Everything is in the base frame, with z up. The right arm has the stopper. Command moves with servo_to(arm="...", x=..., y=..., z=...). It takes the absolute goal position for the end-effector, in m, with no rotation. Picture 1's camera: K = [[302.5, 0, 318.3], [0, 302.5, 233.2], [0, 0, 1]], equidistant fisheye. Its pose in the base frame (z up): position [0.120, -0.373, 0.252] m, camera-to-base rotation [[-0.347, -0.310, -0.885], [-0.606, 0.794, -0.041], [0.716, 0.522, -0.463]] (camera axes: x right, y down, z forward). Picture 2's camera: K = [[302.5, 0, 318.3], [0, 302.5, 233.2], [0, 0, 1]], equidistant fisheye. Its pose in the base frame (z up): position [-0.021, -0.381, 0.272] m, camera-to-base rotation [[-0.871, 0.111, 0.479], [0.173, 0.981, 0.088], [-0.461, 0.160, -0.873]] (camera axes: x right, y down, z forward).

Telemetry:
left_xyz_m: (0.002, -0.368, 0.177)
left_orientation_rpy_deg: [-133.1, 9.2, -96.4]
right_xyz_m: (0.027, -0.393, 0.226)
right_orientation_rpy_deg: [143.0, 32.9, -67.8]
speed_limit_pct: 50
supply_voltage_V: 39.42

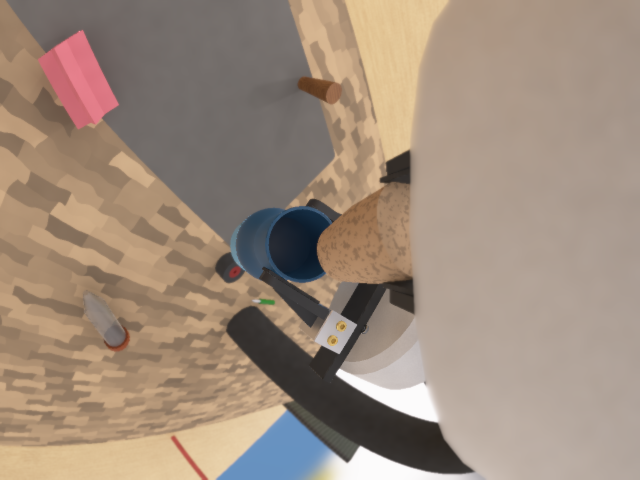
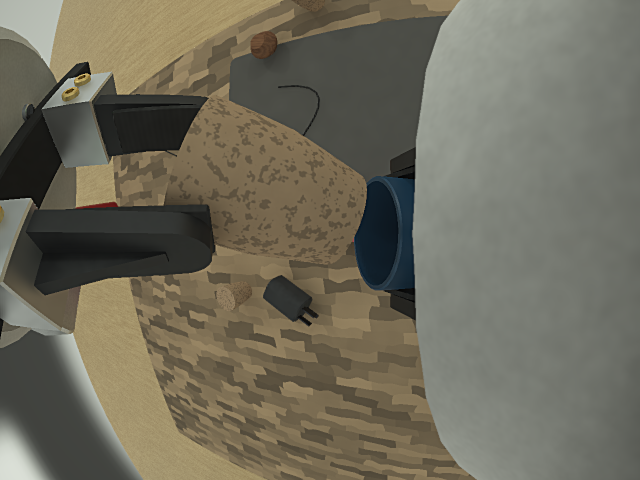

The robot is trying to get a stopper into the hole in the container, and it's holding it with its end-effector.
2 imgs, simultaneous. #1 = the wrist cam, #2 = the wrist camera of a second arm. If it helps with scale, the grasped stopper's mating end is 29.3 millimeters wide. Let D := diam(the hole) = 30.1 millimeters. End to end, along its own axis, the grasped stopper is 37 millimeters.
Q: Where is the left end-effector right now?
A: (0.002, -0.368, 0.177)
